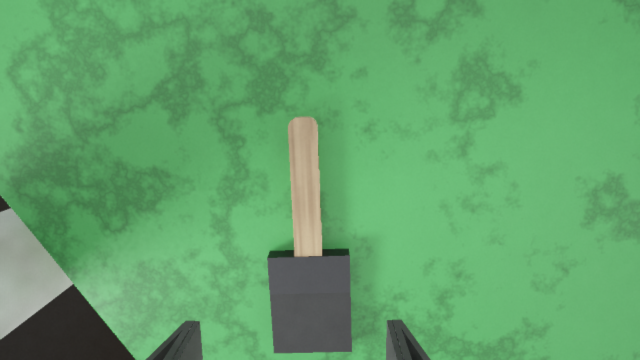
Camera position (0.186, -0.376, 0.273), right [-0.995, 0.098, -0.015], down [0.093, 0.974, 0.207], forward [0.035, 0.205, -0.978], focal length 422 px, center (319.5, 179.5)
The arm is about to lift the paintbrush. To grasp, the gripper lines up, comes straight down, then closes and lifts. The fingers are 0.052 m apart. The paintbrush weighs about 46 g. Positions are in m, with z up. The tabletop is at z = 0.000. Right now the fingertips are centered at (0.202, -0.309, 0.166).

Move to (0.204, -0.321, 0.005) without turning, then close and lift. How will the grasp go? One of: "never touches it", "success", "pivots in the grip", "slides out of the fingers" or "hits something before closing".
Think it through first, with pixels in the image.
Open fingertips: (267, 180) and (347, 179)
Their height above the table: 0.005 m
Way in: clear.
The fingers overlap it by 0.007 m from their tips.
Width at the pads: 0.017 m
Once gripped, the pads press on it head-on.
Weight: about 46 g
Center of mass: (309, 263), 0.057 m horizontally from the middle of where it's gripped
The pads can hold that.
Answer: success
